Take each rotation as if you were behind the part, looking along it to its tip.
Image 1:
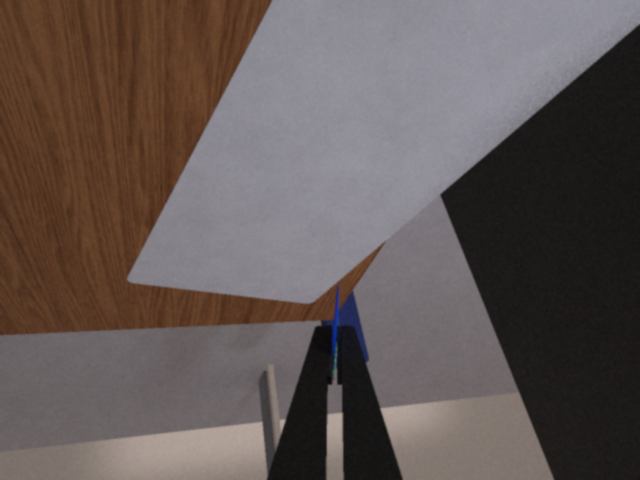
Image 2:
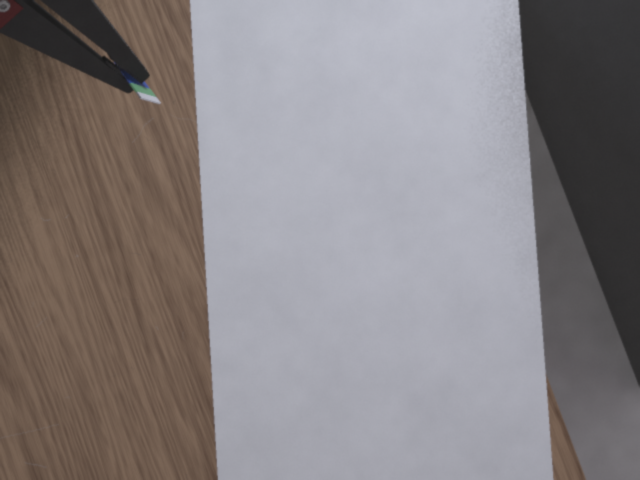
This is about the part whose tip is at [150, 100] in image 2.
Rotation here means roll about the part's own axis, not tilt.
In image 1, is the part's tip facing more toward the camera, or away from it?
away
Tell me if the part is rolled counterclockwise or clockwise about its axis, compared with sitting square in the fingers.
clockwise
